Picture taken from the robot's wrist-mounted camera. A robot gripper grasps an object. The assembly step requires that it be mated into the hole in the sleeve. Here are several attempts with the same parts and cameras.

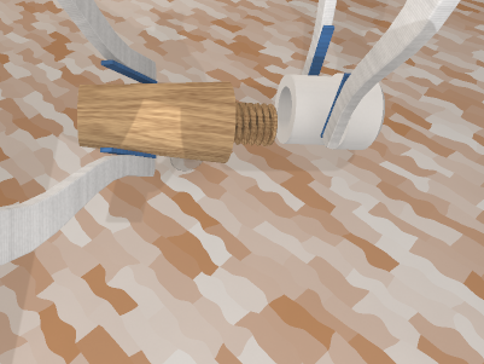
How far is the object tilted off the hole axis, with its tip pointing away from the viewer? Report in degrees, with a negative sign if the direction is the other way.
2
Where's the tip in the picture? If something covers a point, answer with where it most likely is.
(271, 125)

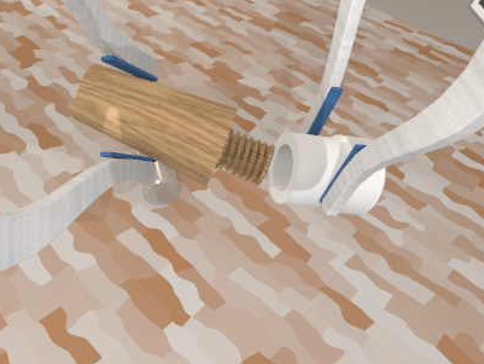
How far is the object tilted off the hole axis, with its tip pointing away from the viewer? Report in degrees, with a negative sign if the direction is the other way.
-14
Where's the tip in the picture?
(266, 165)

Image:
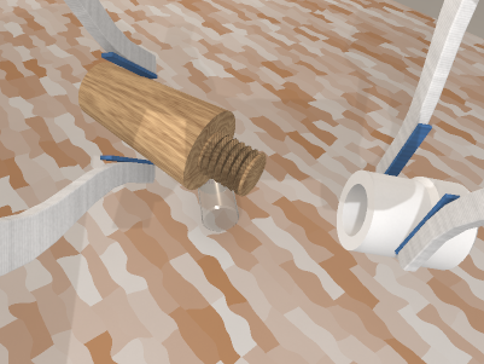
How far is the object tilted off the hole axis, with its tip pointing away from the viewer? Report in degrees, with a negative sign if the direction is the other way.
-29
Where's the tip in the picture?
(254, 176)

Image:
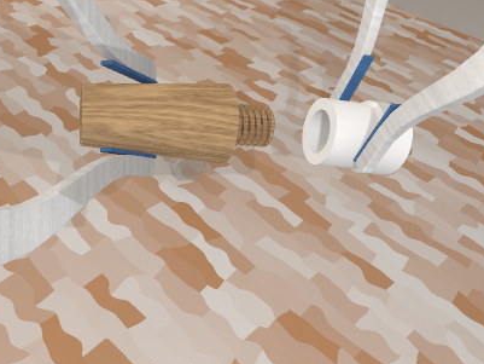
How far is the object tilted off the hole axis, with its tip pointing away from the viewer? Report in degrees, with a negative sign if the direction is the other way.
2
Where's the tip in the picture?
(266, 126)

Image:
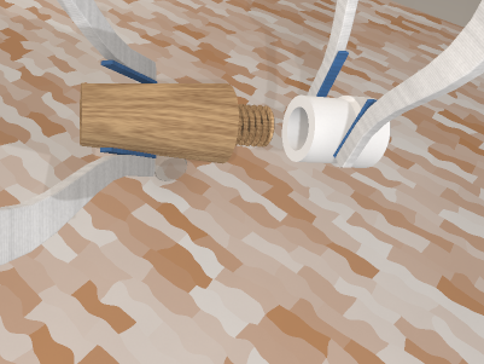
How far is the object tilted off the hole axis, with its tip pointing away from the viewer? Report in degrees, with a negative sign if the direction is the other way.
0
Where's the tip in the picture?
(266, 126)

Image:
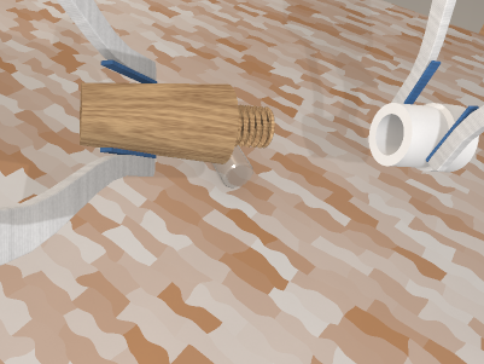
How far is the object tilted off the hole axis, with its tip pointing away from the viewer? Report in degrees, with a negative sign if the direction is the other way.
0
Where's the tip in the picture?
(266, 127)

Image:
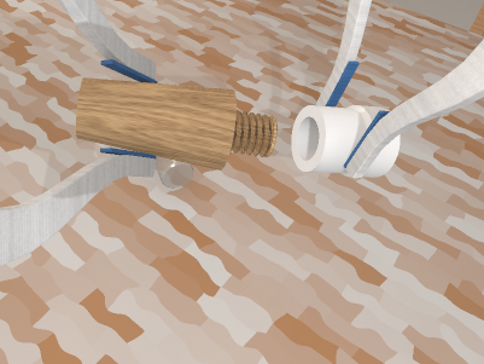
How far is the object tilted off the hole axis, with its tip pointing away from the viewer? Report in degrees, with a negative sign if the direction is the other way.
-8
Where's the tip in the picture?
(270, 137)

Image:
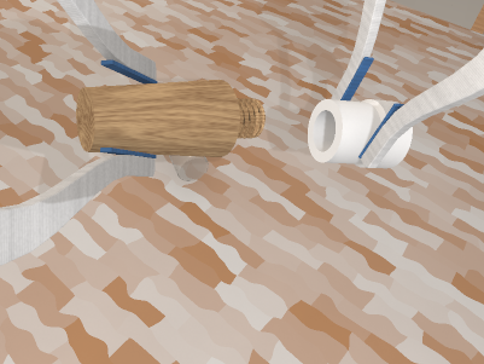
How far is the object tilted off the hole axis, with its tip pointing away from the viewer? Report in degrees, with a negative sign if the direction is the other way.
13
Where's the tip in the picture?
(254, 118)
